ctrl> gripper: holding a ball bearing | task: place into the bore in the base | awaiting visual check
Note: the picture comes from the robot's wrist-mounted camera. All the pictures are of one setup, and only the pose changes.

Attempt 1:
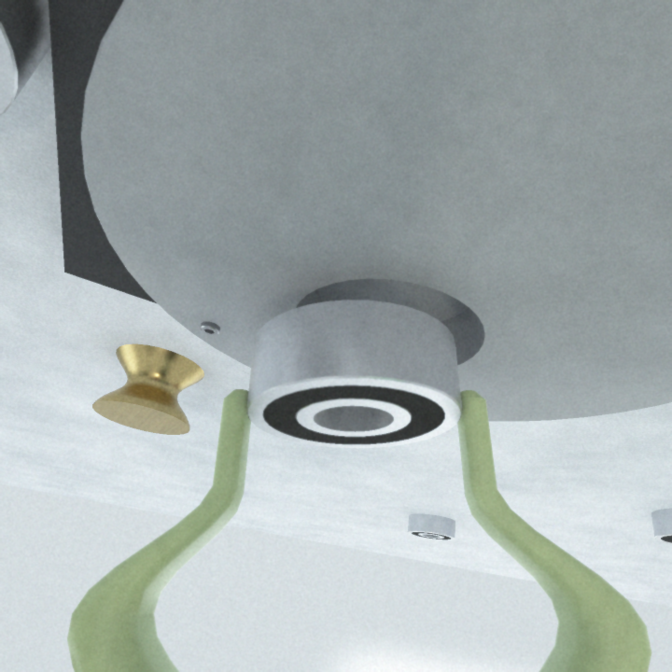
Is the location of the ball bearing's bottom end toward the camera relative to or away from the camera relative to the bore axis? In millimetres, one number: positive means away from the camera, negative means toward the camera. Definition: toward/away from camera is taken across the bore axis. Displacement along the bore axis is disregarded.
-4

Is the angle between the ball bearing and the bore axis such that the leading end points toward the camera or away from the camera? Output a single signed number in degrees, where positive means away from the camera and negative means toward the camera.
0

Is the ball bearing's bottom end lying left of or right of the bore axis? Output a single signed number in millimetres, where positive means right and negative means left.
-6

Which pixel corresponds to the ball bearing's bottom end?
(353, 353)

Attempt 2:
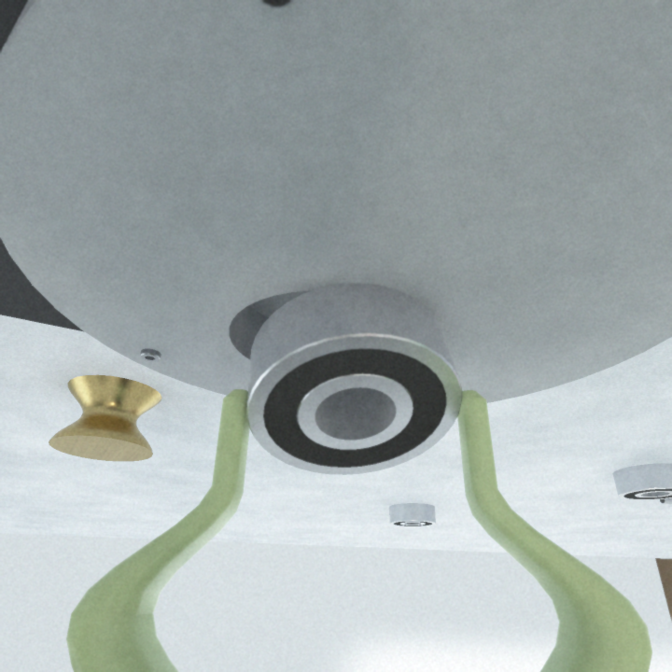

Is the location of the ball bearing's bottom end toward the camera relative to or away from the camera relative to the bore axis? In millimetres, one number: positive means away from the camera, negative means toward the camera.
-5

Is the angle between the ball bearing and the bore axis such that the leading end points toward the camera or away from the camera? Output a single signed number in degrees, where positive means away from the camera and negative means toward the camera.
20

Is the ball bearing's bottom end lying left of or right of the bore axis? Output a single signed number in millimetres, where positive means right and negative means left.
6

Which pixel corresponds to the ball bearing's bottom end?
(348, 362)

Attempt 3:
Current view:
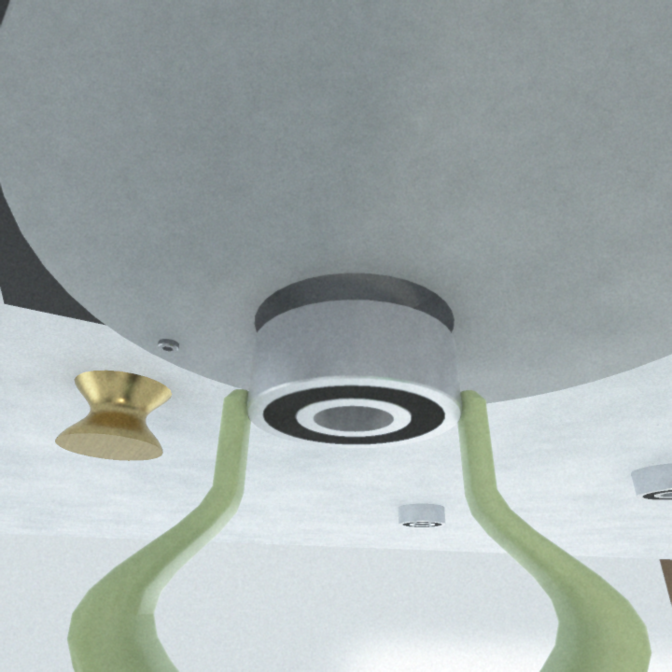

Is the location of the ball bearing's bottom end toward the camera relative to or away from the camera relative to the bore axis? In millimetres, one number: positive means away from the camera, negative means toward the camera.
0

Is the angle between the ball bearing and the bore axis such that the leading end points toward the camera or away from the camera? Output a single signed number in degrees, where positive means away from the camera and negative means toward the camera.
0

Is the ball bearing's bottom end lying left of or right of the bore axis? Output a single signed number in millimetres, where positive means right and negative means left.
0

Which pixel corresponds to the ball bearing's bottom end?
(353, 353)

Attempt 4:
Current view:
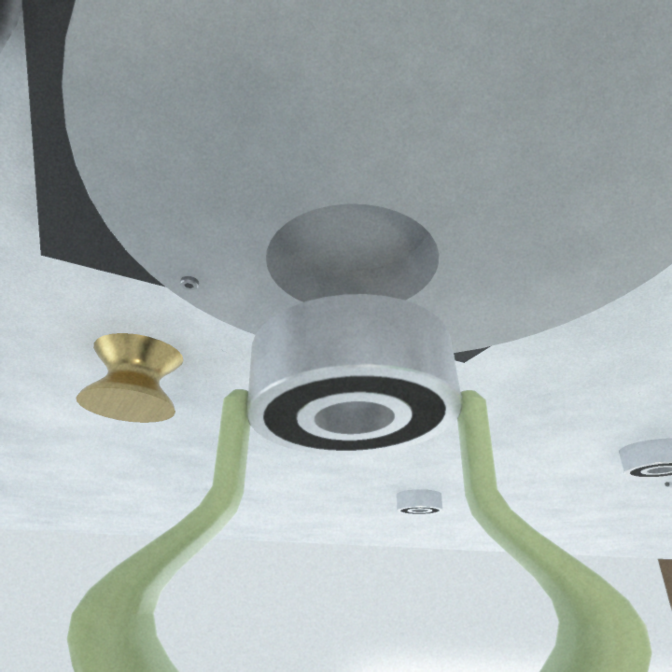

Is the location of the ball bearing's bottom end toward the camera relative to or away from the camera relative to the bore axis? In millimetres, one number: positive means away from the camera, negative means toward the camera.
-5

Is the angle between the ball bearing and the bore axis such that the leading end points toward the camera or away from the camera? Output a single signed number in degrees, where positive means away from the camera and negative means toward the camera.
4

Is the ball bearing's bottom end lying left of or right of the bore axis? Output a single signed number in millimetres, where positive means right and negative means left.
0

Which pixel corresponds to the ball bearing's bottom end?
(351, 354)

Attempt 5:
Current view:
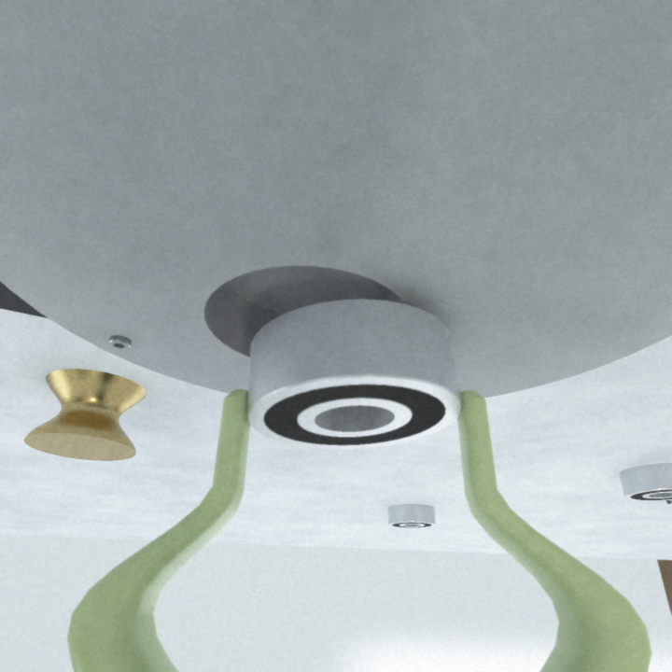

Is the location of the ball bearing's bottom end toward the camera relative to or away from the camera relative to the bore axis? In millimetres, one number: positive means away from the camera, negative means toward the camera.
3

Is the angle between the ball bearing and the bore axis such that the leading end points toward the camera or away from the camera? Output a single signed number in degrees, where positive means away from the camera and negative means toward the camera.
1

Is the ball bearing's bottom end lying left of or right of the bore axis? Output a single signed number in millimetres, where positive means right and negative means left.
9

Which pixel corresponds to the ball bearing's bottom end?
(350, 353)

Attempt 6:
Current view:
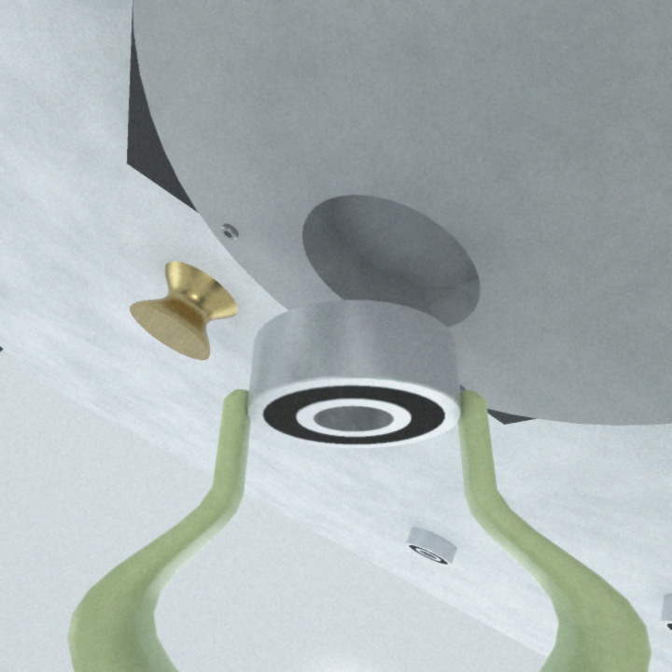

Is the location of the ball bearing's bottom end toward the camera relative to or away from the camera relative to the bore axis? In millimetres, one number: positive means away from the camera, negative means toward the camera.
2

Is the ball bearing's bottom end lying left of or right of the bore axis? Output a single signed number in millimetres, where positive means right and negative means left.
2

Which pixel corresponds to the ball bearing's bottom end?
(353, 353)

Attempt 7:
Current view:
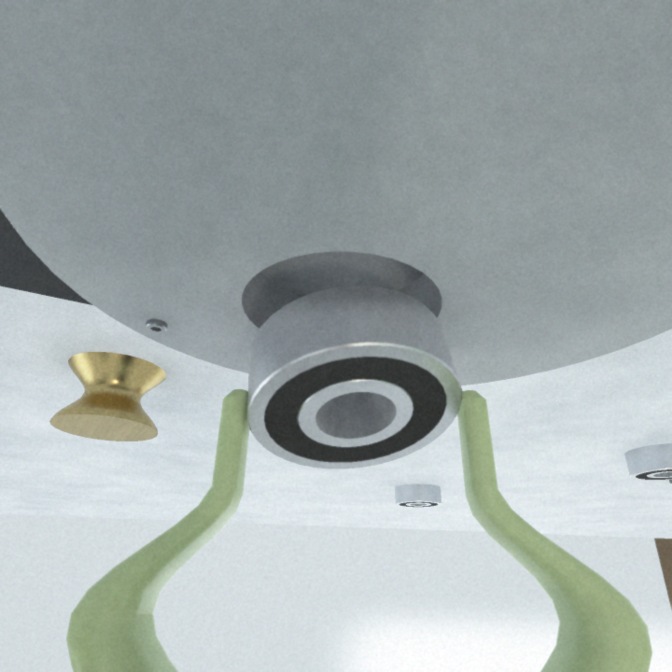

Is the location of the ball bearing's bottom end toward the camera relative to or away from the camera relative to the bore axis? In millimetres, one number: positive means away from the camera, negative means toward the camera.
4

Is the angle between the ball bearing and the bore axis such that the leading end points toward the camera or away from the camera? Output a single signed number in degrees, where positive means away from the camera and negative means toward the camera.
17

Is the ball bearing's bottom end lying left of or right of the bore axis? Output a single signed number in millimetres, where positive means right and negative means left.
1

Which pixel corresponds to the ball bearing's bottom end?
(347, 359)

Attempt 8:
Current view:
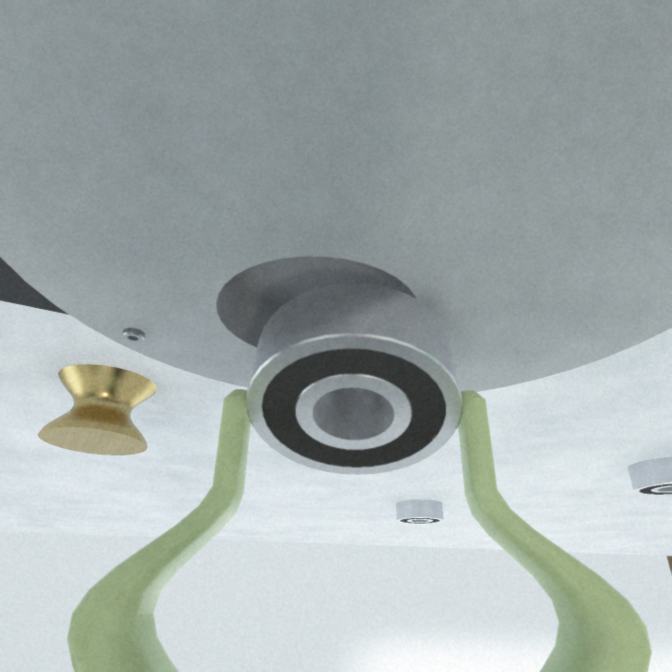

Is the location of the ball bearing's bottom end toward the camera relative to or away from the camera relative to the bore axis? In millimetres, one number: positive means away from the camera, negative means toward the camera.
6

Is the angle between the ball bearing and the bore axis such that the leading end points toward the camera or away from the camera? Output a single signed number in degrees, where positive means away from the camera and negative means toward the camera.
20

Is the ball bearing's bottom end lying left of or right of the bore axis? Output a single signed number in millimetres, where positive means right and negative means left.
8

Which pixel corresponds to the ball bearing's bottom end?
(354, 362)
